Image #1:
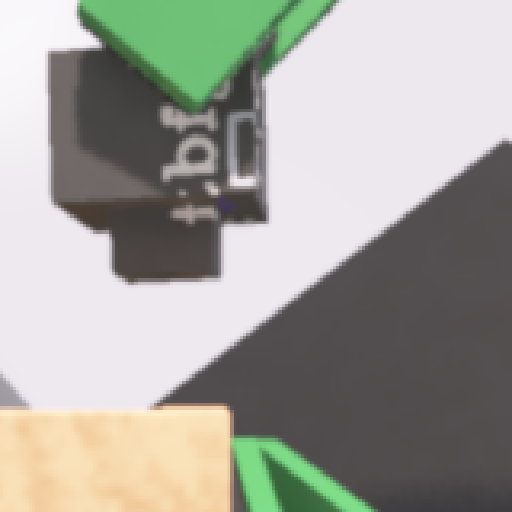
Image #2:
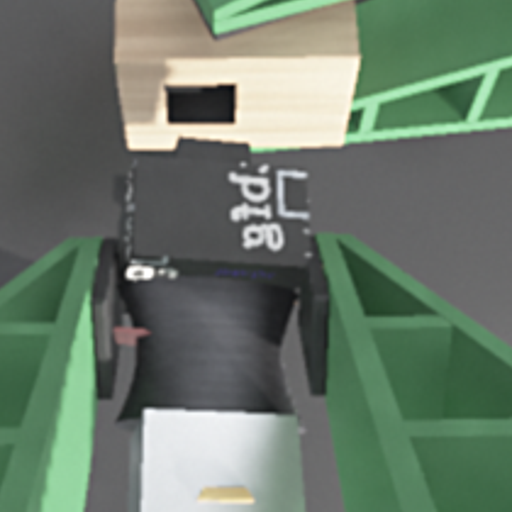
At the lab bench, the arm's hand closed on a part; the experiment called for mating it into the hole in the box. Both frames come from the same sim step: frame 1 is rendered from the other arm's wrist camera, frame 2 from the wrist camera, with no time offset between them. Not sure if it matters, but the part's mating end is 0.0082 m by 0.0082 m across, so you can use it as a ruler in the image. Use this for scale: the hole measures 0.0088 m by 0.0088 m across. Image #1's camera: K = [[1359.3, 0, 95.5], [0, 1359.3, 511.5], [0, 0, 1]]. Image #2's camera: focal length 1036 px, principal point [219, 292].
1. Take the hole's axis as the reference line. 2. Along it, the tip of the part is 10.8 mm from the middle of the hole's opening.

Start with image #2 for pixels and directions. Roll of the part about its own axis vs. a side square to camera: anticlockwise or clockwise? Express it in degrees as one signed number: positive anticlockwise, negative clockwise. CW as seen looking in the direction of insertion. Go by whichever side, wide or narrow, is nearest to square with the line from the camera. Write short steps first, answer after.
Across its tip, its midline runs from [172, 153] to [240, 159]
Square to the camera, that would run from [172, 157] to [241, 156]
So it's rolled about 11° clockwise
Final answer: -11
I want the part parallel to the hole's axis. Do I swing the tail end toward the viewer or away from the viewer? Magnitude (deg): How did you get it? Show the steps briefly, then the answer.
Tip at [207, 156]
30 mm back along its center line: [211, 415]
If it were straight, that would be at [211, 413]
The difference has a component of 1.9 px away from the viewer
At about 3.04 px/mm, that's 1.9 / 3.04 = 0.6 mm
Its tail end leans asin(0.6 / 30) = 1° that way, so its tip points toward the viewer
Final answer: Toward, 1°
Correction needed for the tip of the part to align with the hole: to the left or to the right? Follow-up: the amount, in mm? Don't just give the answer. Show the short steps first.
Tip at [207, 156], hole at [201, 105]
Gap along the axis ≈ 10.8 mm
Pushed straight in, it lands at [205, 77]
Its miss has a component of 4.9 px to the right
Scale that way ≈ 8.41 px/mm
Offset = 4.9 / 8.41 = 0.6 mm
Final answer: Left, 0.6 mm
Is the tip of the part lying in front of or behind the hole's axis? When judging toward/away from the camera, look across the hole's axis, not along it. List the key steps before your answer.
Image #2: tip at [207, 156], hole at [201, 105]
Image #1: tip at [168, 277], hole at [101, 410]
Let g be the gap along the axis, d the offset away from image #2's camera, and s the offset to the right in image #2
s ≈ 0.6 mm
In image #2 it looks 5.7 mm out along the axis: 0.82 g + 0.57 d = 5.7
In image #1 it looks 5.6 mm across the axis (right is positive): -1.0 d + 0.02 s = 5.6
Solving: g = 10.8 mm, d = -5.6 mm
Final answer: In front
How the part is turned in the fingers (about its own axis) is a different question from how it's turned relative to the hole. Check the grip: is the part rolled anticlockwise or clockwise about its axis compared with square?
Clockwise
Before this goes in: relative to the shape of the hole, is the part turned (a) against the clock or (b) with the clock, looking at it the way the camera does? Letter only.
b
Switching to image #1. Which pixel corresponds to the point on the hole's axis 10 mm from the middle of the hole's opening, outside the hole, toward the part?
[100, 288]
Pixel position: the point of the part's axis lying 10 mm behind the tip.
[165, 153]
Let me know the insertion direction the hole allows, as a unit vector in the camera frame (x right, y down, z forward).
[0.01, 1.00, 0.07]
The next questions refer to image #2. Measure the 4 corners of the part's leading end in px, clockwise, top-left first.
[178, 135], [248, 142], [233, 176], [167, 171]
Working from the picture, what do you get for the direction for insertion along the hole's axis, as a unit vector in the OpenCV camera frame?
[-0.02, -0.91, 0.41]
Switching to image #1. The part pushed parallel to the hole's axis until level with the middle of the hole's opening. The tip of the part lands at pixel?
[169, 410]
